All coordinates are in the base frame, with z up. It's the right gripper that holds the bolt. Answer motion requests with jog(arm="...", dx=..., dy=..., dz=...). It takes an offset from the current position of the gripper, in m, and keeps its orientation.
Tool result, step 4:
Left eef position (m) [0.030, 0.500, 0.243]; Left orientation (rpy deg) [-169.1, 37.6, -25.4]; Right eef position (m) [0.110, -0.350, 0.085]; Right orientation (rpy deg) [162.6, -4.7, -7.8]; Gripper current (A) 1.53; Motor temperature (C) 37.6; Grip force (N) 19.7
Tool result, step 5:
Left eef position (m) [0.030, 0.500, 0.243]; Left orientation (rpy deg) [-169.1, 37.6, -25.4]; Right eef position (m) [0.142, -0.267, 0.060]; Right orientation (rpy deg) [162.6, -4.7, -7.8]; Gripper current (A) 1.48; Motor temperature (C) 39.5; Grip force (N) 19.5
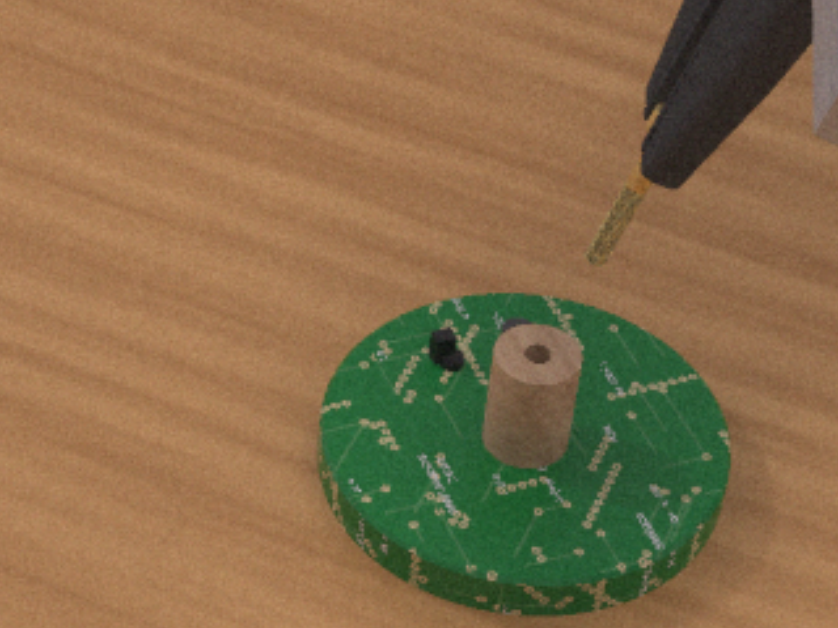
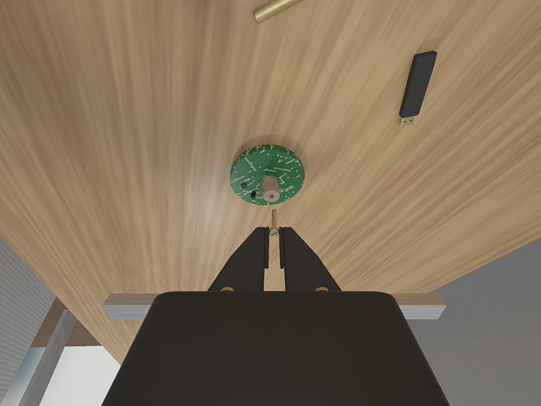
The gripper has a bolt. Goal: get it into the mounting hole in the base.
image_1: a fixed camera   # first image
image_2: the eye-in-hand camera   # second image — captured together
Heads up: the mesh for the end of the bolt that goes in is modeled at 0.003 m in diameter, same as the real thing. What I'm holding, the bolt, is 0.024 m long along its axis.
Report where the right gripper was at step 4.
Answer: [0.110, -0.350, 0.085]
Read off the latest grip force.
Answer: 19.5 N
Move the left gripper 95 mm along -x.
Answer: jog(arm="left", dx=-0.095, dy=0.000, dz=0.000)
